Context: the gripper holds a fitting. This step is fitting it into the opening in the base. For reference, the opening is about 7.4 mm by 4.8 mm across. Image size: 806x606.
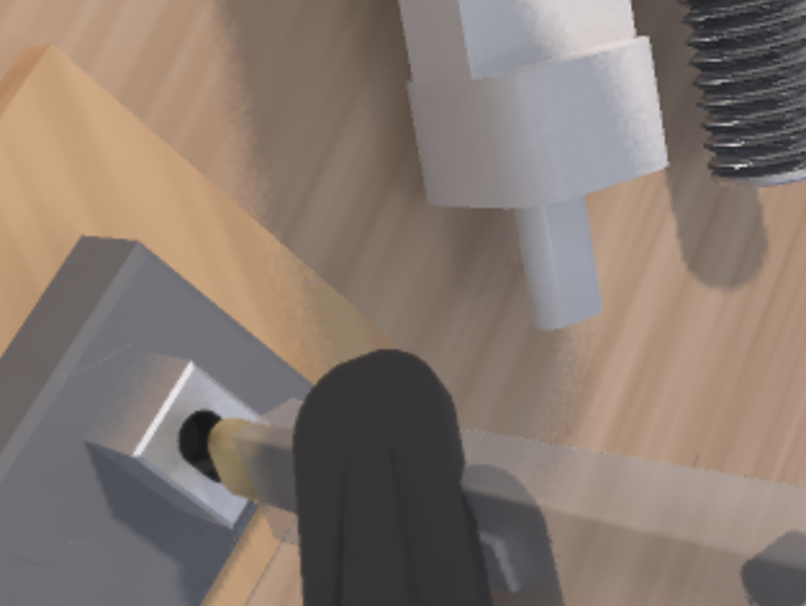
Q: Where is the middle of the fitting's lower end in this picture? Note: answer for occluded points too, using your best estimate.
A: (234, 456)
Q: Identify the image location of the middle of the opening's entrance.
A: (213, 446)
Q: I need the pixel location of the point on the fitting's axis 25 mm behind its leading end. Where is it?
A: (409, 500)
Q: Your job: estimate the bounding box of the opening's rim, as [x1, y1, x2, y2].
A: [177, 410, 248, 483]
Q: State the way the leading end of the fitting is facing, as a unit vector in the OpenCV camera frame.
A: [-0.45, 0.02, 0.89]
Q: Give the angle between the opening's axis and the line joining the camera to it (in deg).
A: 33
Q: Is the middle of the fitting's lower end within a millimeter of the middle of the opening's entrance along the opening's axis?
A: No
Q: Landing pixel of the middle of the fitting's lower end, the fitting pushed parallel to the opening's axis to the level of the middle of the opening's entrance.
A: (214, 450)
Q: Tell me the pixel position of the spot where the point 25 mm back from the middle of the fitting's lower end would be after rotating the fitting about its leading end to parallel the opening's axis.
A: (430, 516)
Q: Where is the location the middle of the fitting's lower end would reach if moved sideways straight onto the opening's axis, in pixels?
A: (233, 452)
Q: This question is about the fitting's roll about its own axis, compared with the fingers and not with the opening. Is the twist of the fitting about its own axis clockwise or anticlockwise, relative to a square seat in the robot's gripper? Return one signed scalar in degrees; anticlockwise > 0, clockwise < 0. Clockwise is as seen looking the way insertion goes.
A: -28
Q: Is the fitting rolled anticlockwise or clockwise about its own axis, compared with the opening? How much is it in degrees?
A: 30° clockwise
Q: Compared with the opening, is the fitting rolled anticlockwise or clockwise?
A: Clockwise
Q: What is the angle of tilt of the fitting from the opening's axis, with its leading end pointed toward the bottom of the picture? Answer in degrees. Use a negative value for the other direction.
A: 1
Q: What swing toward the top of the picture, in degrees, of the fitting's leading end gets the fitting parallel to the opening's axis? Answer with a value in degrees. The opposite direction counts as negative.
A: 1
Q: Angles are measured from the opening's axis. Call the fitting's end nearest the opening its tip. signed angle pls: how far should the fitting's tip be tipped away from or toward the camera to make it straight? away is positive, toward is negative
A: -5°
